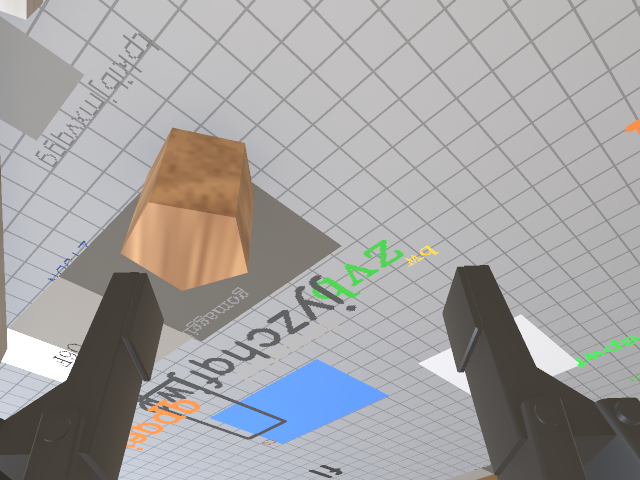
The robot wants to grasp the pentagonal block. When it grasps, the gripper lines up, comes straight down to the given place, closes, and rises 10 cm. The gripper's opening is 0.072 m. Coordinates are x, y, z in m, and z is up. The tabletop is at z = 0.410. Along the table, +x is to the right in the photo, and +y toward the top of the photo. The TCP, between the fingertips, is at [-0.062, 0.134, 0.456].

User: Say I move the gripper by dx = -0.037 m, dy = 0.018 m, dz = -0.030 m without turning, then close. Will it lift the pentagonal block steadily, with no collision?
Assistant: Yes

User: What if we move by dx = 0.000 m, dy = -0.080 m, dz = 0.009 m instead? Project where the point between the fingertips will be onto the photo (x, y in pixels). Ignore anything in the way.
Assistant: [309, 455]

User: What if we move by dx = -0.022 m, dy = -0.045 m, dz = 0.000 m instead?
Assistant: [236, 385]
